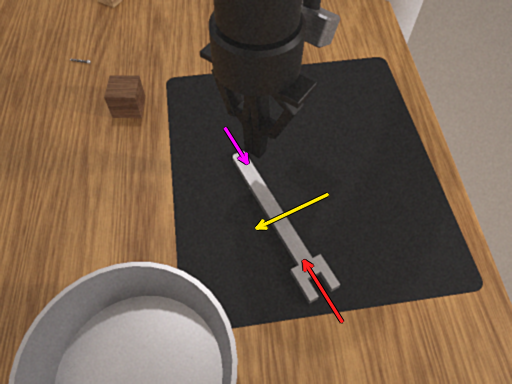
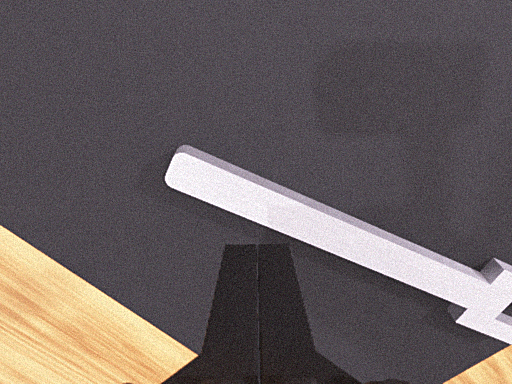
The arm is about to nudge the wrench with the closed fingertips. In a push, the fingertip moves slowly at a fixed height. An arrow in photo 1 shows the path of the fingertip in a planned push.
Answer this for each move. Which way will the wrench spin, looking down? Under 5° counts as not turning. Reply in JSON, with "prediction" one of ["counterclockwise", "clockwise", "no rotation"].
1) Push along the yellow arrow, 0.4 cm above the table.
{"prediction": "counterclockwise"}
